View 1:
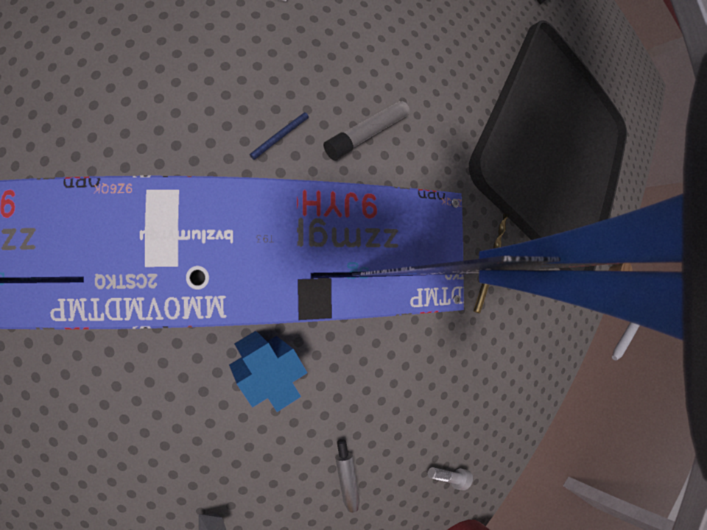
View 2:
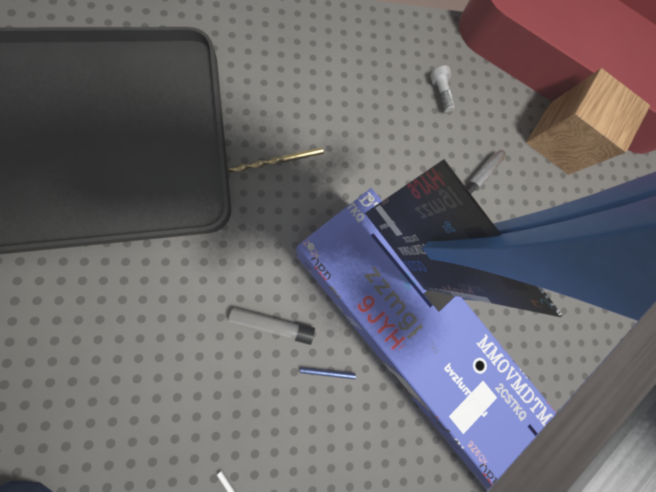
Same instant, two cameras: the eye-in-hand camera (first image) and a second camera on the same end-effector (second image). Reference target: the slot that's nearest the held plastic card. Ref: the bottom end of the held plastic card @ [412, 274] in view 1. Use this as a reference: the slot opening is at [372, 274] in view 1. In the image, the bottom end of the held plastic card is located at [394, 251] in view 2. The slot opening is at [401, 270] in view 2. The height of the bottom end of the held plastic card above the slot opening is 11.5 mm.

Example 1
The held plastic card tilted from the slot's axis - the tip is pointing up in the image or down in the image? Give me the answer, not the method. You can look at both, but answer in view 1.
Down
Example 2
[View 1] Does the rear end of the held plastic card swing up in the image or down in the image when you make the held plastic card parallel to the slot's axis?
Down
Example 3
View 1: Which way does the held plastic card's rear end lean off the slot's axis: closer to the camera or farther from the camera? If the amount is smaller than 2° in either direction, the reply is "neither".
Closer
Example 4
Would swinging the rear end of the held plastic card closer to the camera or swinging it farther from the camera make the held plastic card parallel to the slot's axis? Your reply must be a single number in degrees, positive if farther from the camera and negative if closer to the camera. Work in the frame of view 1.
+3
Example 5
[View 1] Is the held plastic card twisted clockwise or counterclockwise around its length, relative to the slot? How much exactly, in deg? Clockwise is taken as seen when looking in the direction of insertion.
Clockwise, 1°
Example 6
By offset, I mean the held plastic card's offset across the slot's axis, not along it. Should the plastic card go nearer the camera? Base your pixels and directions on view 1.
Yes
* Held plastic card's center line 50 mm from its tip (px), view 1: [490, 267]
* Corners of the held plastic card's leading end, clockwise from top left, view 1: [355, 273], [462, 272], [462, 274], [355, 275]
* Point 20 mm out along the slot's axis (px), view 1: [395, 275]
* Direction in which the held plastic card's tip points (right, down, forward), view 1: [-0.34, 0.05, 0.94]
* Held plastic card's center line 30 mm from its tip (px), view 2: [417, 248]
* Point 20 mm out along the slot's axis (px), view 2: [415, 268]
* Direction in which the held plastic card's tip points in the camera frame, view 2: [-0.12, 0.06, 0.99]
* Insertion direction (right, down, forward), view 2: [-0.13, 0.13, 0.98]
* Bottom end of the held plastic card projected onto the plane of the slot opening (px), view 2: [387, 253]
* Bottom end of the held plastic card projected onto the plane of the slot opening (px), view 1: [399, 273]
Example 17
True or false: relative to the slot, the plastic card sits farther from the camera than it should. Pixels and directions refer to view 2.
False
